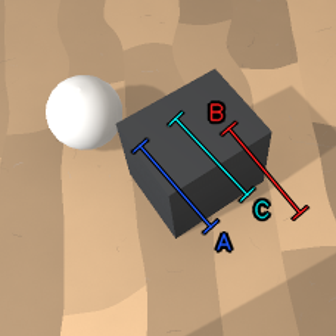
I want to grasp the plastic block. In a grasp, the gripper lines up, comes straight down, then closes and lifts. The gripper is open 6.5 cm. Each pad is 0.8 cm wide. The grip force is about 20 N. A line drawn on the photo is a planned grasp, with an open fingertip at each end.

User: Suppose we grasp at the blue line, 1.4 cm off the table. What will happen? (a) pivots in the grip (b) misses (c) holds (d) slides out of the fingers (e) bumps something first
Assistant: c
